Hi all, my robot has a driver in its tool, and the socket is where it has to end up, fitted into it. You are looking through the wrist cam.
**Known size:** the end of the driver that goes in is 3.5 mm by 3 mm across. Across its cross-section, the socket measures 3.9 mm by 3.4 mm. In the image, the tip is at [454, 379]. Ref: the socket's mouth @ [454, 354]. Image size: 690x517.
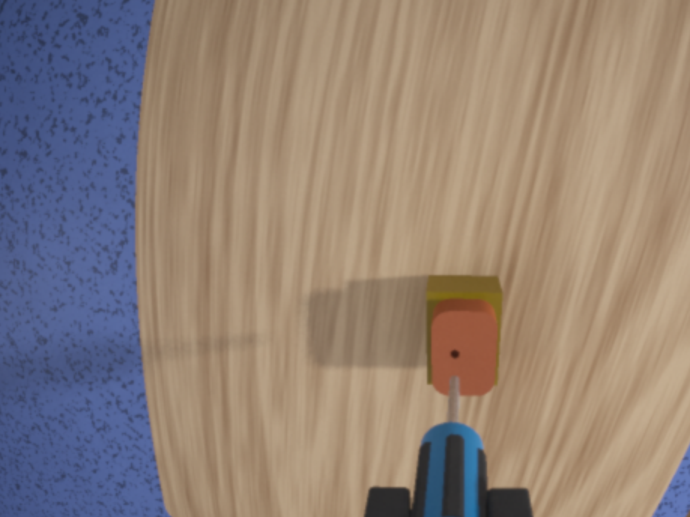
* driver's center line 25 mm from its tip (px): [452, 419]
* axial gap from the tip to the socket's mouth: 17 mm
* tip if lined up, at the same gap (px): [454, 375]
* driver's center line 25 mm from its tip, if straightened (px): [454, 418]
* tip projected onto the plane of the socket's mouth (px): [454, 358]
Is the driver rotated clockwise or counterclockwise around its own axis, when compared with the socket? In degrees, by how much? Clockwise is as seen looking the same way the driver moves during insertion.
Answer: Unclear from this view: probably between 39 degrees clockwise and 3 degrees counterclockwise. I'd look again from closer, or from another side.
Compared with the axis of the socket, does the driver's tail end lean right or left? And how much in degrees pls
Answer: 1 degree left
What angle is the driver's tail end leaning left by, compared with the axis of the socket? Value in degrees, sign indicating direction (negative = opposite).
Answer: 1
